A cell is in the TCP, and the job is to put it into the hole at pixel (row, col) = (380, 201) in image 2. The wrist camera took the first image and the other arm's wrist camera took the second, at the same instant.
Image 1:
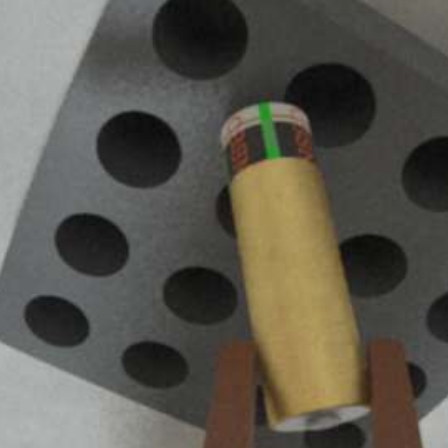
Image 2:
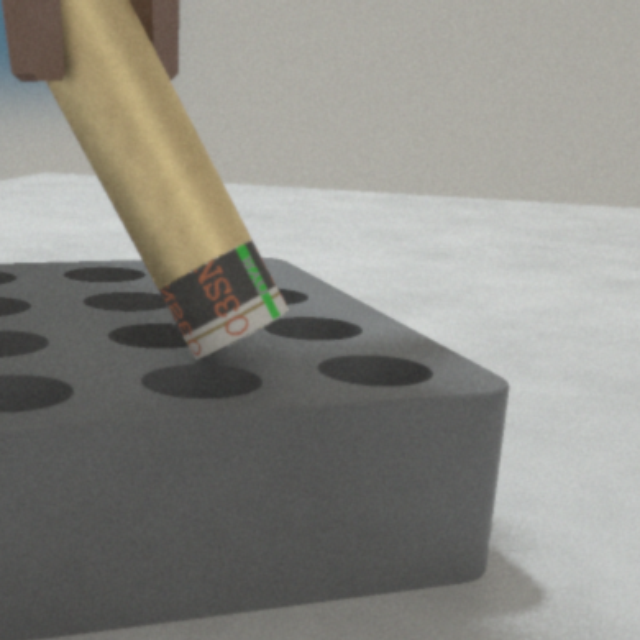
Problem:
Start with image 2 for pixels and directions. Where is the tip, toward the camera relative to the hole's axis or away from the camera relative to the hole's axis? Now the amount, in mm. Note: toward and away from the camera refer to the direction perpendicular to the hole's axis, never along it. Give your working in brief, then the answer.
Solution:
Image 2: tip at (242, 336), hole at (201, 380)
Image 1: tip at (264, 129), hole at (329, 106)
Let g be the gap along the axis, d the offset away from image 2's camera, and s the offset to the right in image 2
s ≈ 7.8 mm
In image 2 it looks 9.0 mm out along the axis: 0.96 g + 0.28 d - 0.01 s = 9.0
In image 1 it looks -15.7 mm across the axis (right is positive): -0.77 d - 0.63 s = -15.7
Solving: g = 5.4 mm, d = 14.0 mm
Answer: Away, 14.0 mm
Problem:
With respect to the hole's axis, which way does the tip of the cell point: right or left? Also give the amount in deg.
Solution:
Right, 29 degrees
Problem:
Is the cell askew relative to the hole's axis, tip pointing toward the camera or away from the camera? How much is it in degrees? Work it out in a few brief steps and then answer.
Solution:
If it were straight, the cell would be seen about 76° from end-on
It's seen about 87° from end-on
Its back end leans 87 - 76 = 11° away from the camera, so its tip points toward the camera
Answer: Toward, 11 degrees
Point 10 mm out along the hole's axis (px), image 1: (330, 123)
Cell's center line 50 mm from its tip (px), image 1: (303, 325)
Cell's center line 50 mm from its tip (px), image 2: (119, 101)
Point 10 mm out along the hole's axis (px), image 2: (202, 328)
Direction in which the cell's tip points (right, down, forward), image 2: [0.47, 0.86, 0.19]
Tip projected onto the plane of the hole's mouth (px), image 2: (242, 361)
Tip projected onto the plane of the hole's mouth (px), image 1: (265, 119)
